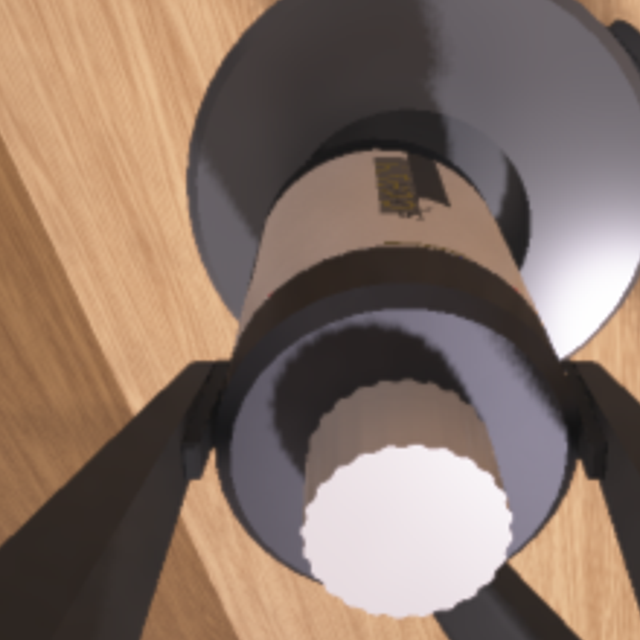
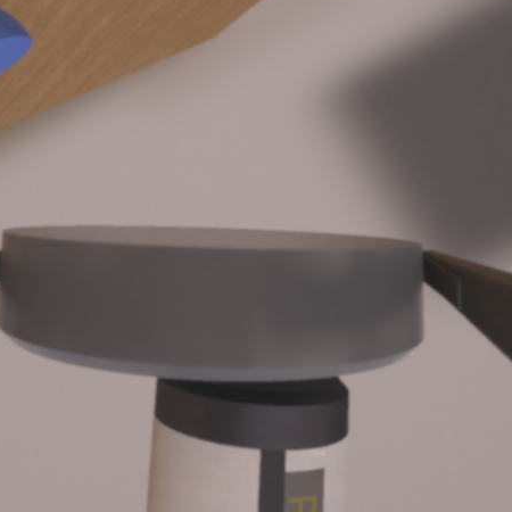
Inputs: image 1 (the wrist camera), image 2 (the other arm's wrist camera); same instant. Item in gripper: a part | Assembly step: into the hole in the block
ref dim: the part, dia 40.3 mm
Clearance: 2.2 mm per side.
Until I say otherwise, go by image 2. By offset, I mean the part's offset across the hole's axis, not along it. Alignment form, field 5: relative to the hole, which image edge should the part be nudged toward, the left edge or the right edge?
Left edge
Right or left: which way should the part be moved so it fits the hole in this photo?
left
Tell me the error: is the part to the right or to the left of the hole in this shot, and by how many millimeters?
To the right, 4 millimeters
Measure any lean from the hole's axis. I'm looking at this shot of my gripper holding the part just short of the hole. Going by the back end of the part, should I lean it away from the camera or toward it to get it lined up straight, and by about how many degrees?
Away from the camera, 2°
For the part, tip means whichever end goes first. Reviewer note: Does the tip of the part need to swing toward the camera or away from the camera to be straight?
The tip needs to swing 2° toward the camera.
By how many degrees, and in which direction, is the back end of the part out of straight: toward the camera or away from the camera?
2°, toward the camera
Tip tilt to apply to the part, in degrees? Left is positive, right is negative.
+2°
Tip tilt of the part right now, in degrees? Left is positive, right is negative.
-2°
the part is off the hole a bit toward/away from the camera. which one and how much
away, 4 mm
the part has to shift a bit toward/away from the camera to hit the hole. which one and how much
toward, 4 mm
